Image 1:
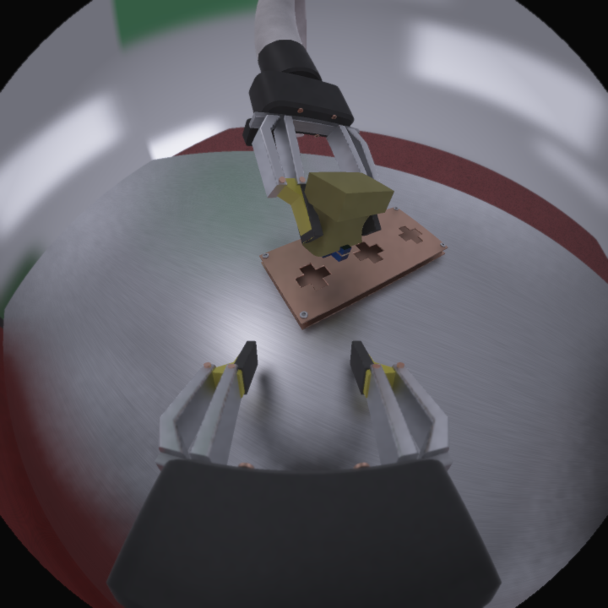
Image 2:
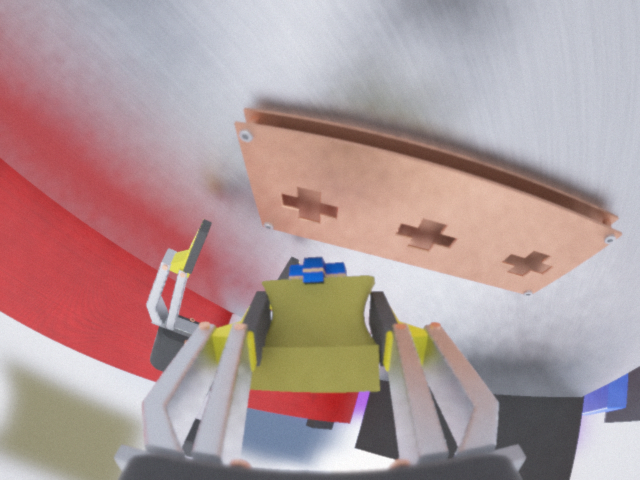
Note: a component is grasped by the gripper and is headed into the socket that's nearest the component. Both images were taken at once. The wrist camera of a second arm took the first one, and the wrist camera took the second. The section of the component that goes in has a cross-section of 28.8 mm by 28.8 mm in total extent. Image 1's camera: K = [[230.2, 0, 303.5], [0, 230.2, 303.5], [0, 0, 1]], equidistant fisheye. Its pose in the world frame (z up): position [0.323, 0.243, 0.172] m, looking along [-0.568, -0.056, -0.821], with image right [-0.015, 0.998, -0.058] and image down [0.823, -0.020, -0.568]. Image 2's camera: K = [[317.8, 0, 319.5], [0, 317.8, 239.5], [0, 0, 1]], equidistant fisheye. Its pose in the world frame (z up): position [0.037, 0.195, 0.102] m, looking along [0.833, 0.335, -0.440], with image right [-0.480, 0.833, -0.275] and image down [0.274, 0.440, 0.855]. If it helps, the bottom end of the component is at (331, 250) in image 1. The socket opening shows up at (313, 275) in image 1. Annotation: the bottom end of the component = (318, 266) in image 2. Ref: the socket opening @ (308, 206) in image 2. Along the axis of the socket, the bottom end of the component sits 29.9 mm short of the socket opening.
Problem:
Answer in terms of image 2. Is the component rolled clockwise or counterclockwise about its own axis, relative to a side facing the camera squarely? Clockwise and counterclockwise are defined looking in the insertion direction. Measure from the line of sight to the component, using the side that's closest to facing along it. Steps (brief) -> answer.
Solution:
Across its leading end, its midline runs from (293, 267) to (344, 264)
Square to the camera, that would run from (292, 266) to (344, 266)
So it's rolled about 11° counterclockwise
Answer: Counterclockwise
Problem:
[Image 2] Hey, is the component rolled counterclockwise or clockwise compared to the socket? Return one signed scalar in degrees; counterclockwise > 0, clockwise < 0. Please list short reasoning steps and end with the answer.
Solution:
Across its leading end, its midline runs from (293, 267) to (344, 264)
Matched to the socket, that would run from (292, 266) to (344, 266)
So it's rolled about 11° counterclockwise
Answer: +11
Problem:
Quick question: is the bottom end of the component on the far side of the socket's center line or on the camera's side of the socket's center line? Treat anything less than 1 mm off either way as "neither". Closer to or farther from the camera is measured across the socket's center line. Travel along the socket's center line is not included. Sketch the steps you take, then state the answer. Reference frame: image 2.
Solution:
Image 2: leading end at (318, 266), socket at (308, 206)
Image 1: leading end at (331, 250), socket at (313, 275)
Let g be the gap along the axis, d the offset away from image 2's camera, and s the offset to the right in image 2
s ≈ 15.2 mm
In image 2 it looks 27.5 mm out along the axis: 0.86 g + 0.52 d - 0.03 s = 27.5
In image 1 it looks 20.5 mm out along the axis: 0.66 g - 0.71 d + 0.25 s = 20.5
Solving: g = 29.9 mm, d = 4.3 mm
Answer: Far side
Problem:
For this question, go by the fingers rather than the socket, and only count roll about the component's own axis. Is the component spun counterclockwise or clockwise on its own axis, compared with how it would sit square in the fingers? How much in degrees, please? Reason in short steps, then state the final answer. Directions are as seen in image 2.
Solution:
Across its leading end, its midline runs from (293, 267) to (344, 264)
Square in the fingers, that would run from (292, 266) to (344, 266)
So it's rolled about 10° counterclockwise
Answer: Counterclockwise, 10 deg
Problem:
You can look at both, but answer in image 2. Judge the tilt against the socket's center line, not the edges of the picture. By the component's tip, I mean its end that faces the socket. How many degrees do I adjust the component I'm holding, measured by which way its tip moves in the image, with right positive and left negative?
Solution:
16°
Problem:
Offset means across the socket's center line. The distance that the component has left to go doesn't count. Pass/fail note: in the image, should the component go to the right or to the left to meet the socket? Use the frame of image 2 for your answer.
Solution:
To the left
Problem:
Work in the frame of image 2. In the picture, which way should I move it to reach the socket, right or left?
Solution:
left
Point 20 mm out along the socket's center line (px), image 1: (312, 260)
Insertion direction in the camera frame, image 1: [0.06, 0.57, 0.82]
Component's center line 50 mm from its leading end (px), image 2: (318, 363)
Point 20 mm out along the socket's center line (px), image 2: (297, 237)
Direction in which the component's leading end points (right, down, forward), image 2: [0.00, -0.91, 0.42]
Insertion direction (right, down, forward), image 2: [0.27, -0.86, 0.44]
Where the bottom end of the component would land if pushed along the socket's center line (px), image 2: (333, 219)
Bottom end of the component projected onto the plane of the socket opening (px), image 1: (330, 274)
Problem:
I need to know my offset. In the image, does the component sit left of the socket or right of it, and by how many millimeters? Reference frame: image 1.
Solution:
Right of it, 15.7 mm
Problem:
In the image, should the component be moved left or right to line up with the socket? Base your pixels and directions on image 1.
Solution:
Left
